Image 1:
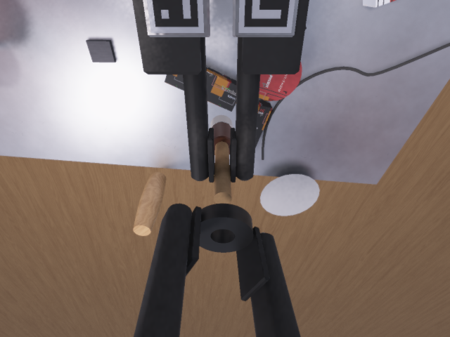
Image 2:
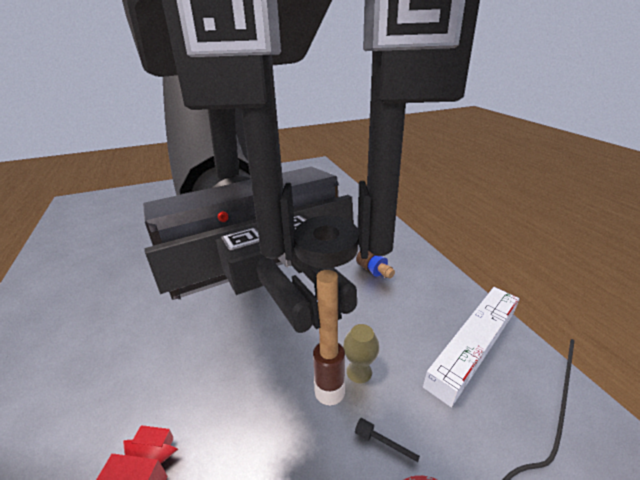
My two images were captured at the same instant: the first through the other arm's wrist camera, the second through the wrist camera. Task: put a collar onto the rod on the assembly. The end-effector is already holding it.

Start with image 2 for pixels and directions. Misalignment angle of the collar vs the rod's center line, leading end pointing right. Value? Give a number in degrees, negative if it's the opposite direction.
0
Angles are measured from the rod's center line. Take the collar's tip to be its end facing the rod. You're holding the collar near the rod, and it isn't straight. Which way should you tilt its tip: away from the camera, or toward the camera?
toward
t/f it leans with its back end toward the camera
true
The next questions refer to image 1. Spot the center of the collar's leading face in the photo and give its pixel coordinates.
[223, 221]
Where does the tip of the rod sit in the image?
[222, 198]
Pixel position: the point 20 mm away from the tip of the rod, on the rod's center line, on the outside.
[223, 244]
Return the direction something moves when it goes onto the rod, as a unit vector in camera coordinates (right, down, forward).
[-0.02, -0.60, 0.80]
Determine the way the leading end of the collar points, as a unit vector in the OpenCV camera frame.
[0.01, -0.65, 0.76]
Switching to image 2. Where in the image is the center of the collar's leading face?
[326, 247]
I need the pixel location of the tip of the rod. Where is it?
[327, 276]
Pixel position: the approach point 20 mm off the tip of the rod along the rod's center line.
[325, 222]
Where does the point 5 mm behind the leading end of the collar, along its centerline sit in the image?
[326, 234]
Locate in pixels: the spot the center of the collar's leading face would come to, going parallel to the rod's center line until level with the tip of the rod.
[327, 276]
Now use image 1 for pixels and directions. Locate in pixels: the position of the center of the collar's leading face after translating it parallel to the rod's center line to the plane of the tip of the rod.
[222, 198]
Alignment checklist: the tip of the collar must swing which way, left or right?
left
